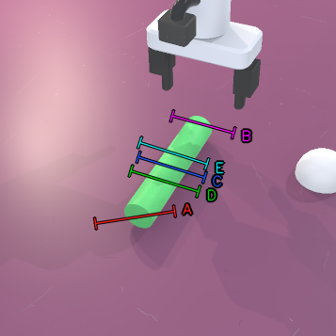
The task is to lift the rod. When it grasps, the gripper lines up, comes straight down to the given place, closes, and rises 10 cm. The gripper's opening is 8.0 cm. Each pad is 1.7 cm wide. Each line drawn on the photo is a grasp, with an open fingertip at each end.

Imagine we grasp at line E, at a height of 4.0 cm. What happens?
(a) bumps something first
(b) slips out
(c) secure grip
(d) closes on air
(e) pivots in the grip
d
